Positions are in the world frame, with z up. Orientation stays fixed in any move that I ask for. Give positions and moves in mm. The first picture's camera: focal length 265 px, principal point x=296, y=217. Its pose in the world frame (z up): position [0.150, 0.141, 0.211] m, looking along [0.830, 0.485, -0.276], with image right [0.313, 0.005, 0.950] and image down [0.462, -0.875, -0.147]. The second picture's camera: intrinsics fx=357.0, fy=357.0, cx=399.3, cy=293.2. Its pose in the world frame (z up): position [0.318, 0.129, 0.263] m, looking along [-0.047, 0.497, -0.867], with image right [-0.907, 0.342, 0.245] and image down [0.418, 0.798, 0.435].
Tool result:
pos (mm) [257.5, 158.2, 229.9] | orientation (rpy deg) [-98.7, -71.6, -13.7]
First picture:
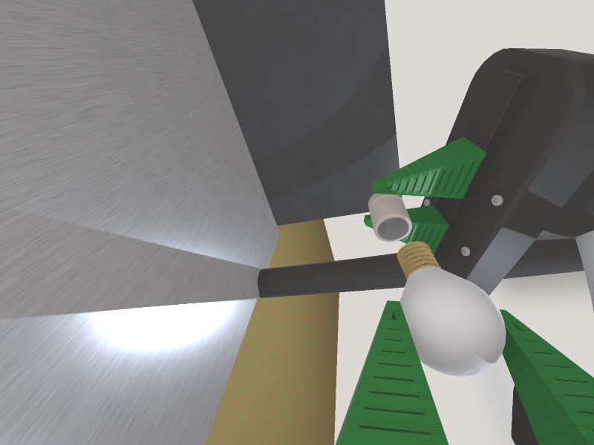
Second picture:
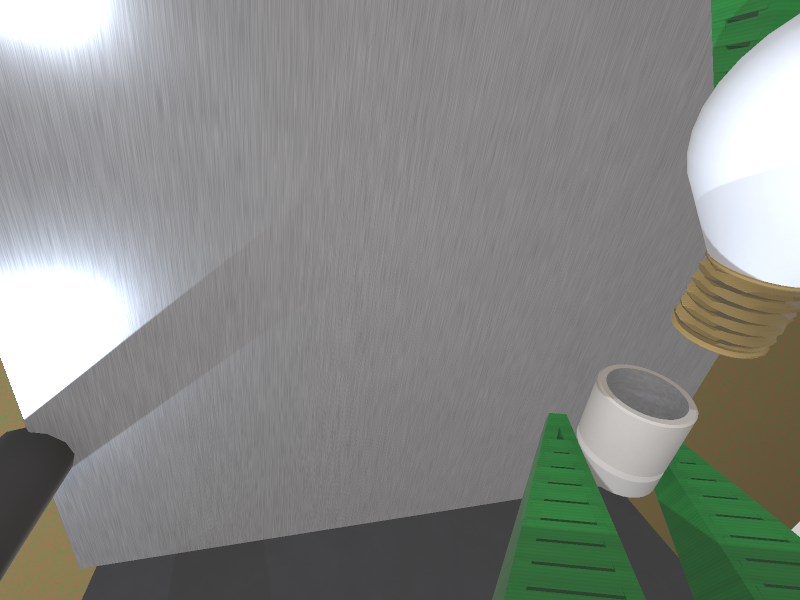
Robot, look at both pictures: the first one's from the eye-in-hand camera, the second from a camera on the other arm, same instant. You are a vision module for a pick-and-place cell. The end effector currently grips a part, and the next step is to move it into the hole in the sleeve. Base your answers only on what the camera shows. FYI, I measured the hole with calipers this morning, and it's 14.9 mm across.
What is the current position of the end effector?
[257.5, 158.2, 229.9]
